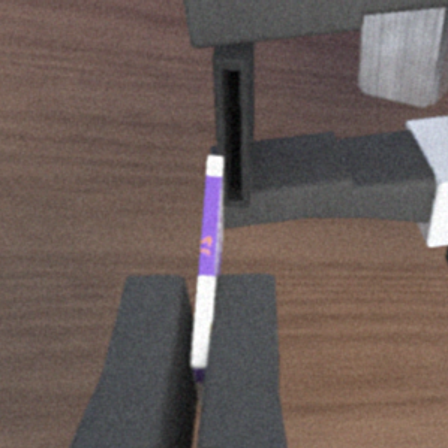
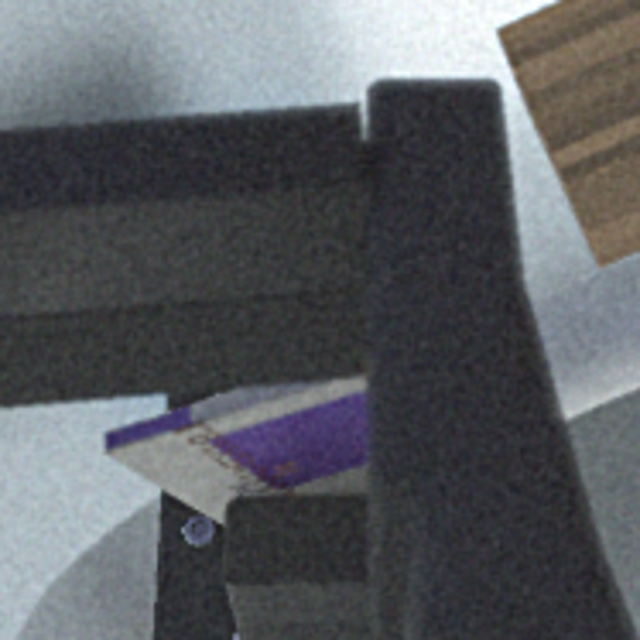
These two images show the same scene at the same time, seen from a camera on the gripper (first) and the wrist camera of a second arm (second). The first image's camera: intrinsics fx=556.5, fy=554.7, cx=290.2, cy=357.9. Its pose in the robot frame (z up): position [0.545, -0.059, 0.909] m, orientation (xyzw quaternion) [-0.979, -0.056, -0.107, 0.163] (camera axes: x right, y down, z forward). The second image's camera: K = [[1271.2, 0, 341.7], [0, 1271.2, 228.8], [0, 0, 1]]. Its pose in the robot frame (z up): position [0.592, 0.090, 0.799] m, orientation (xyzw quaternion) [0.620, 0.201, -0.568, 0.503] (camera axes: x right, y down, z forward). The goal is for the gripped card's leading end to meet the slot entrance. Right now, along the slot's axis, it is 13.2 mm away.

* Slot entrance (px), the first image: (232, 142)
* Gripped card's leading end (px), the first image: (216, 201)
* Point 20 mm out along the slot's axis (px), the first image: (225, 212)
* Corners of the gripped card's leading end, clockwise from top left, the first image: (208, 154), (222, 156), (222, 237), (210, 237)
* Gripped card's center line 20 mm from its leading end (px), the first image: (208, 313)
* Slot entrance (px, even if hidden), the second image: (174, 360)
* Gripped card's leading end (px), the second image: (226, 403)
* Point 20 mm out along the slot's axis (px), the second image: (199, 458)
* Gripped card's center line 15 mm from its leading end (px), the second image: (295, 457)
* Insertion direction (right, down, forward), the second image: [0.00, -0.52, -0.85]
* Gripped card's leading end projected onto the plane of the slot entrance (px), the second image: (213, 332)
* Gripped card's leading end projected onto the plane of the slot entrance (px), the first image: (221, 157)
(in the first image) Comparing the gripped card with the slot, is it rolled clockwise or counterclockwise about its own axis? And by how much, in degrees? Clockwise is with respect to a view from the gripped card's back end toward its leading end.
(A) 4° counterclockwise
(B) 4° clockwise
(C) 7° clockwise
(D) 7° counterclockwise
B
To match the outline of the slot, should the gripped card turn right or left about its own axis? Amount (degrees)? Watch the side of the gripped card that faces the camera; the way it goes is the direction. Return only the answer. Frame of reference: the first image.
4° left
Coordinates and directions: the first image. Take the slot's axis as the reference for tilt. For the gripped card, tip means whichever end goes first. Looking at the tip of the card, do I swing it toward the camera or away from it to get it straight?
Away
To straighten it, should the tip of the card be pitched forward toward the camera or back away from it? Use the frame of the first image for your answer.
The tip should be pitched back away from the camera.
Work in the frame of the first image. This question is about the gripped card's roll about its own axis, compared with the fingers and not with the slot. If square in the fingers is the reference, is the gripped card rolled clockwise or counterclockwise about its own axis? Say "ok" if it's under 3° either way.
Clockwise
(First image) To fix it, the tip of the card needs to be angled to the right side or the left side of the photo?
It needs to be angled to the right side.
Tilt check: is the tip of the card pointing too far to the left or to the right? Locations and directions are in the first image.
left
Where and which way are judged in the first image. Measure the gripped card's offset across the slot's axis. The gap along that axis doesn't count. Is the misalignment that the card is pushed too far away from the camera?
Yes
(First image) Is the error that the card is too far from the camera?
Yes
